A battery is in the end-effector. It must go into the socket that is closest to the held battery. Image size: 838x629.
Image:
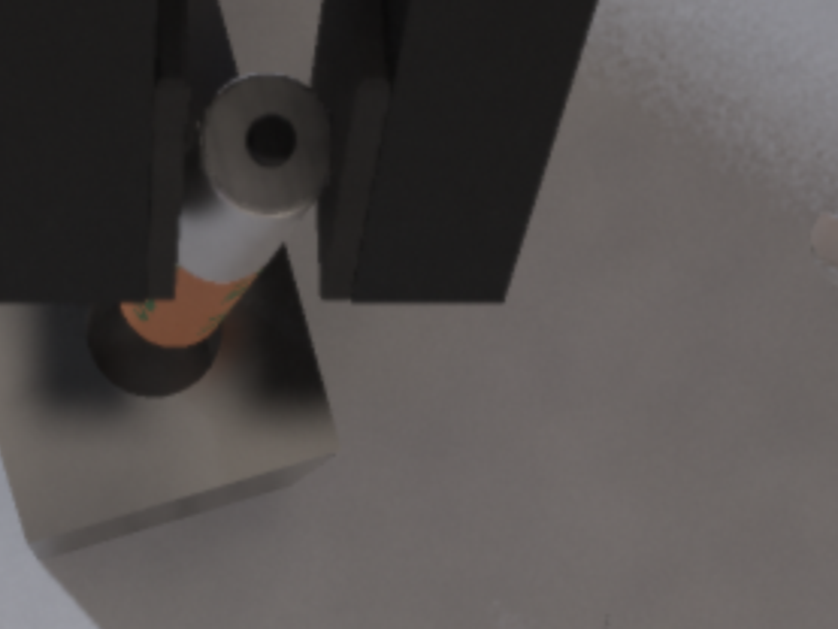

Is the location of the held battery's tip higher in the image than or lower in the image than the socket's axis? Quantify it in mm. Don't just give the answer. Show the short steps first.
Lower end at (172, 291), socket at (154, 327)
Gap along the axis ≈ 7.8 mm
Pushed straight in, it lands at (169, 304)
Its miss has a component of 22.7 px toward the top of the picture
Scale that way ≈ 10.47 px/mm
Offset = 22.7 / 10.47 = 2.2 mm
Answer: 2.2 mm higher

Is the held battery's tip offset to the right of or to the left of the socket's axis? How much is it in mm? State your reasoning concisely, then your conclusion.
Lower end at (172, 291), socket at (154, 327)
Gap along the axis ≈ 7.8 mm
Pushed straight in, it lands at (169, 304)
Its miss has a component of 15.3 px right
Scale that way ≈ 10.19 px/mm
Offset = 15.3 / 10.19 = 1.5 mm
Answer: 1.5 mm right

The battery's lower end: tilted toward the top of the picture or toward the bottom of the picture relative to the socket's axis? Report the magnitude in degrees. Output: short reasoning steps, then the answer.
Lower end at (172, 291)
30 mm back along its center line: (232, 199)
If it were straight, that would be at (188, 229)
The difference has a component of 30.5 px toward the top of the picture
At about 12.98 px/mm, that's 30.5 / 12.98 = 2.3 mm
Its rear end leans asin(2.3 / 30) = 4° that way, so its lower end points toward the bottom of the picture
Answer: 4° down
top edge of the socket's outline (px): (154, 256)
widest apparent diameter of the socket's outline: 141 px
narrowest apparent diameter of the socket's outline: 136 px
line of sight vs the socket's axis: 8°
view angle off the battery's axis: 16°
